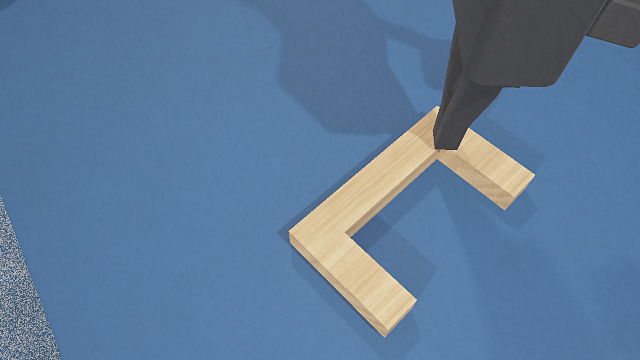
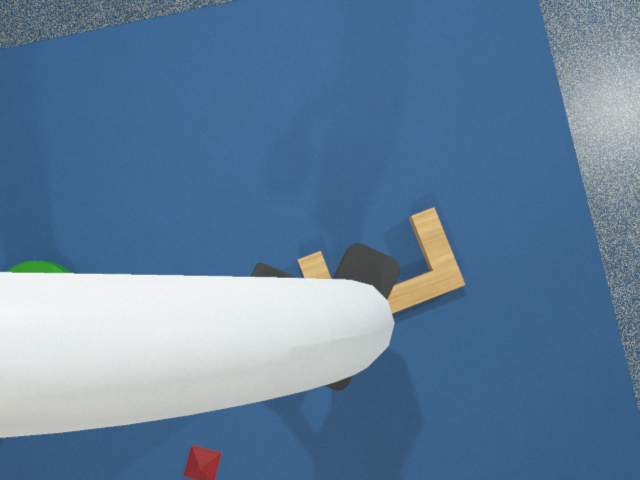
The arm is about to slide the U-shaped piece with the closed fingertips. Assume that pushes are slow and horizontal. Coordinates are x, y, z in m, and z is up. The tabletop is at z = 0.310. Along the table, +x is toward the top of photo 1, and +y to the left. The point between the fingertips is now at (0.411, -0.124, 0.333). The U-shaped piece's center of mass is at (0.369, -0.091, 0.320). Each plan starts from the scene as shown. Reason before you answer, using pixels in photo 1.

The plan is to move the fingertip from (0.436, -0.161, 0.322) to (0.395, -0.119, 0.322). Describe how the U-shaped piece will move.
Center of mass: (401, 198)
Path: (484, 121) to (436, 165)
The line of the push goes through the center of mass.
That leaves almost no lever to turn it.
Answer: It slides along with almost no turn.

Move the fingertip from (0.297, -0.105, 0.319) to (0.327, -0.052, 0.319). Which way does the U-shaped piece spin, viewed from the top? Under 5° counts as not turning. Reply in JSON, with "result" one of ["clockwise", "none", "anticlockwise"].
Center of mass: (401, 198)
Path: (435, 300) to (348, 254)
Looking along the push, its line passes 0.056 m left of the center of mass.
Pushing on the left turns it clockwise.
Answer: {"result": "clockwise"}

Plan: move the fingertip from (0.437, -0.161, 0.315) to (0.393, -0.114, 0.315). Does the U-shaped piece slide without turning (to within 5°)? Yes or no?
Center of mass: (401, 198)
Path: (481, 125) to (429, 173)
Looking along the push, its line passes 0.001 m right of the center of mass.
That leaves almost no lever to turn it.
Answer: Yes

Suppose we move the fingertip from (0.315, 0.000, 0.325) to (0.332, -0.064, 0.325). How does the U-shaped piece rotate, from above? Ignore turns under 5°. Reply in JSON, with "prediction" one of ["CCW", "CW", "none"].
Center of mass: (401, 198)
Path: (267, 269) to (367, 244)
Looking along the push, its line passes 0.029 m right of the center of mass.
Pushing on the right turns it counterclockwise.
Answer: {"prediction": "CCW"}

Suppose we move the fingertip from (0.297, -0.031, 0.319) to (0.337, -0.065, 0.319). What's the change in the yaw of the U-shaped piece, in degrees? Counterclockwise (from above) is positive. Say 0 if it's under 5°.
Center of mass: (401, 198)
Path: (316, 300) to (366, 241)
Looking along the push, its line passes 0.001 m right of the center of mass.
That leaves almost no lever to turn it.
Answer: 0
